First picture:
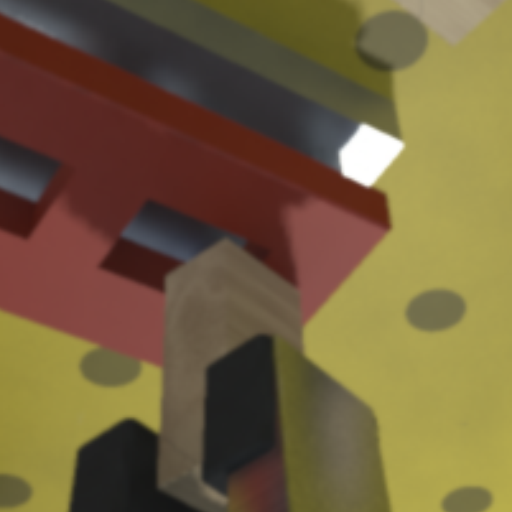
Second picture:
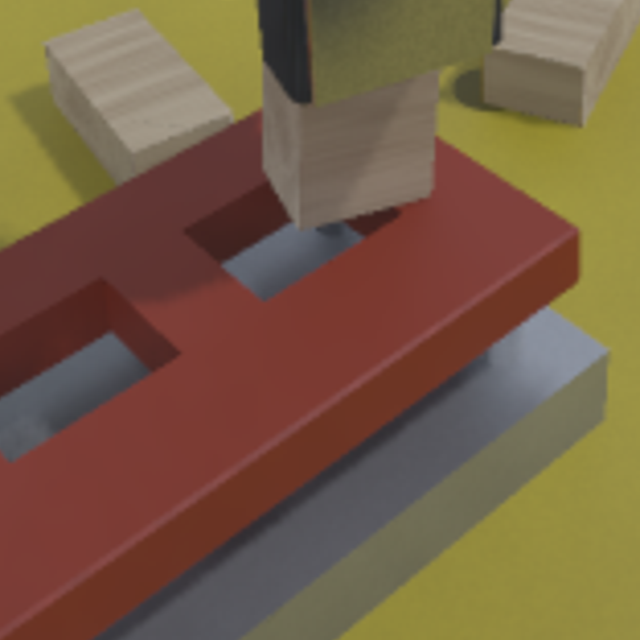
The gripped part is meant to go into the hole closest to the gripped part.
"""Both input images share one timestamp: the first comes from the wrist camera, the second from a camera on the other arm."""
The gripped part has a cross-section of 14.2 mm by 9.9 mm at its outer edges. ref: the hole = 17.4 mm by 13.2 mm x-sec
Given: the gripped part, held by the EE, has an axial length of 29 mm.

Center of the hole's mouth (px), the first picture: (184, 258)
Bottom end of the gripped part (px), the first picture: (234, 282)
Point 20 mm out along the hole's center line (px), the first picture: (177, 387)
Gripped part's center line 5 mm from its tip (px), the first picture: (234, 314)
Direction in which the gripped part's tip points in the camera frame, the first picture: [-0.11, -0.63, 0.77]
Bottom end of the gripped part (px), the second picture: (346, 183)
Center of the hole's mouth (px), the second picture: (292, 222)
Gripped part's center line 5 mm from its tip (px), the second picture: (347, 143)
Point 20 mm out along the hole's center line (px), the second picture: (278, 53)
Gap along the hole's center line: 1 mm
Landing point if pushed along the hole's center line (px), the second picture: (346, 189)
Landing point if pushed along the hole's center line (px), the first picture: (234, 278)
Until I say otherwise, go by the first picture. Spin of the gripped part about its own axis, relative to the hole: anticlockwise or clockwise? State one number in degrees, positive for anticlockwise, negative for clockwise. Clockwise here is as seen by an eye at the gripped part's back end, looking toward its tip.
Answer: -17
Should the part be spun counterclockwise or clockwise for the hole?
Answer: Counterclockwise
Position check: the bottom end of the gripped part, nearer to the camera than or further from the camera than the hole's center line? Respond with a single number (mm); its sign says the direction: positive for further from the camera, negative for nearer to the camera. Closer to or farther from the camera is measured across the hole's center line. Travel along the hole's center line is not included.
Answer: 3
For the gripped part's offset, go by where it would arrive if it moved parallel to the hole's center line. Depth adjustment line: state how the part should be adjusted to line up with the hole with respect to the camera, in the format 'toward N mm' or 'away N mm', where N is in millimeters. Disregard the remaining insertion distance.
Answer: toward 3 mm
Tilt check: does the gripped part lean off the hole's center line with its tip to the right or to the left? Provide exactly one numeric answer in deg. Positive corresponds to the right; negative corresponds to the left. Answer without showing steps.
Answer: -1
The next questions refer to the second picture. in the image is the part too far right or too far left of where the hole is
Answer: too far right
